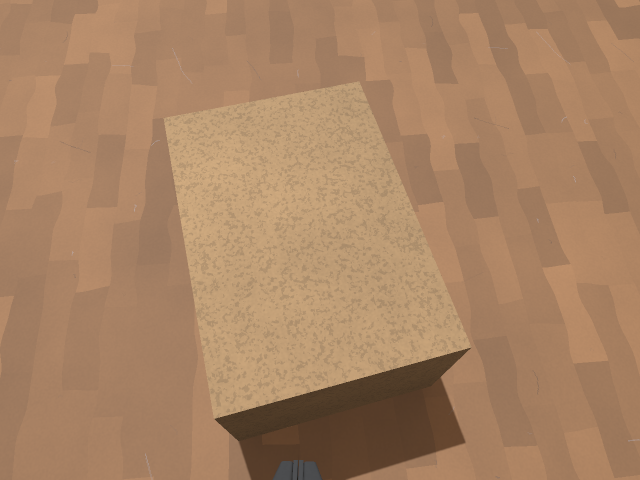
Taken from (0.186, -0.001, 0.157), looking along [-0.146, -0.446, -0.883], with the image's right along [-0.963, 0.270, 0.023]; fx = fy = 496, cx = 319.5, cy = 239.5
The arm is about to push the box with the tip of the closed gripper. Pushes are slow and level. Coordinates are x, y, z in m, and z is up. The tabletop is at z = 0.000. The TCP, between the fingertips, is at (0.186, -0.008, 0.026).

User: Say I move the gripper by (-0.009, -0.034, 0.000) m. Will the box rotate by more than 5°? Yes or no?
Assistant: No
